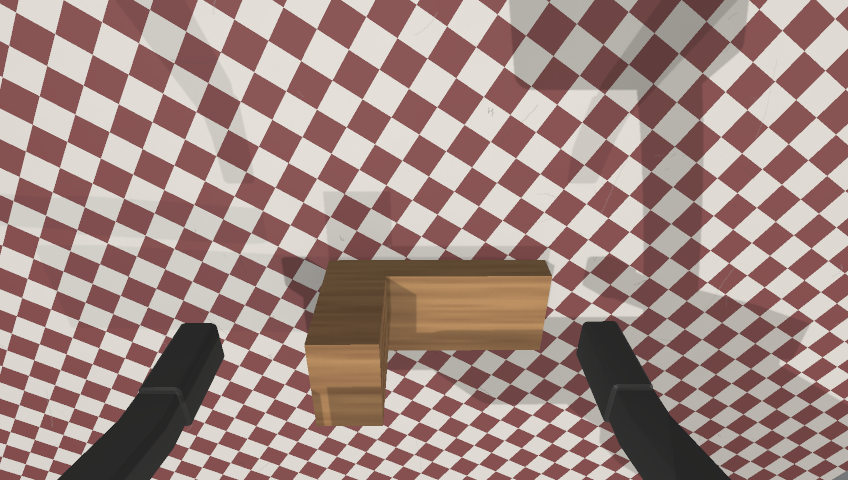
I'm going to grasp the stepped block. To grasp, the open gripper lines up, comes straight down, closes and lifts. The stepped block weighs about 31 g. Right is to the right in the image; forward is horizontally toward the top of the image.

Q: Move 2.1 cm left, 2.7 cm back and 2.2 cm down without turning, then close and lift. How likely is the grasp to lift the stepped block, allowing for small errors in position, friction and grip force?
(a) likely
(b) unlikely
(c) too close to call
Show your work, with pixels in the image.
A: Open fingertips: [199, 357] and [484, 355]
Their height above the table: 2.7 cm
Way in: clear.
The fingers overlap it by 1.8 cm from their tips.
Width at the pads: 2.0 cm
Once gripped, the pads press on it head-on.
Weight: about 31 g
Center of mass: [400, 324], 1.6 cm horizontally from the middle of where it's gripped
The pads can hold that.
Answer: a

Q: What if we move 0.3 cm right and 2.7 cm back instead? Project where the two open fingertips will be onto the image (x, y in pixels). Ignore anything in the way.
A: [249, 409] and [573, 407]

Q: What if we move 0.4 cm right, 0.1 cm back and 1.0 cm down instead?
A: [246, 319] and [580, 318]

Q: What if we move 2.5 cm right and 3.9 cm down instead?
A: [335, 261] and [617, 260]
